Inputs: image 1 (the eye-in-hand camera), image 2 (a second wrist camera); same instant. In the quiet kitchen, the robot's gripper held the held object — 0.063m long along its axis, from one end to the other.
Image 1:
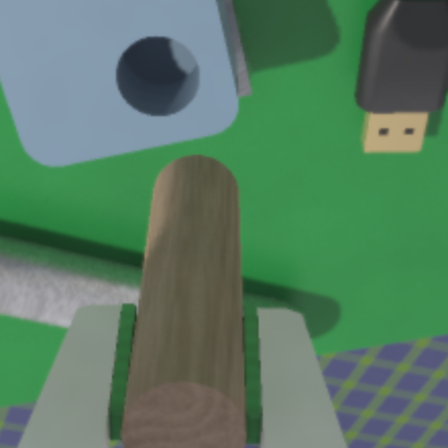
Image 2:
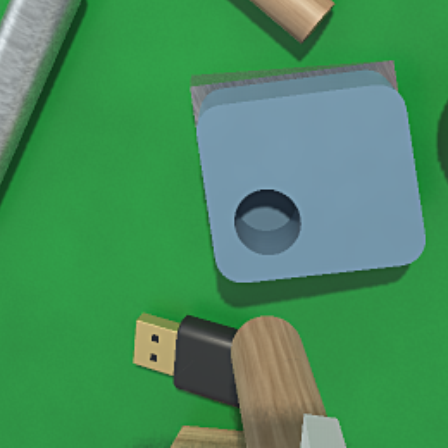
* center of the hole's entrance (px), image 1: (157, 77)
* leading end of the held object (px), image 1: (196, 195)
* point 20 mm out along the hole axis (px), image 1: (152, 125)
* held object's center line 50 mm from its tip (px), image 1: (187, 368)
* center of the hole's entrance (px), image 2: (267, 222)
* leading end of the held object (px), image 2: (267, 351)
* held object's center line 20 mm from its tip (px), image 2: (284, 421)
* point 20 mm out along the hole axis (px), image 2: (271, 258)
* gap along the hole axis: 41.9 mm
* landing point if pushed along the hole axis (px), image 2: (260, 255)
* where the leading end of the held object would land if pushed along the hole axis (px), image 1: (200, 82)
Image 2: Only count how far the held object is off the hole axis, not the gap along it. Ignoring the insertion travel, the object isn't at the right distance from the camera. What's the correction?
Bring it closer to the camera.
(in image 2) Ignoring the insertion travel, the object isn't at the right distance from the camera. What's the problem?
It's too far from the camera.
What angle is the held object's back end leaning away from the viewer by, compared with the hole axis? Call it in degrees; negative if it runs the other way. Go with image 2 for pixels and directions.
1
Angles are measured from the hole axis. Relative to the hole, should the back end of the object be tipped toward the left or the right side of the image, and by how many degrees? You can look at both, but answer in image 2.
Toward the left side, 6 degrees
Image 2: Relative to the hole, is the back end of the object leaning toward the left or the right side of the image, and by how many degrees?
Toward the right side, 6 degrees
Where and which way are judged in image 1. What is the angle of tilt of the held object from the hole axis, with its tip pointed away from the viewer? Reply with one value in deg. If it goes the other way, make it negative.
6
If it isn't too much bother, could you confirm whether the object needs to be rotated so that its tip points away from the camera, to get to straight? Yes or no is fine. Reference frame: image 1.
No
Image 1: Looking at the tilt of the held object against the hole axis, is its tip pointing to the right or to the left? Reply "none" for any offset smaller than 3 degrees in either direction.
none
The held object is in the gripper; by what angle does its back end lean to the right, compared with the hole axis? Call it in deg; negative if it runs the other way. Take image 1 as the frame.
-1
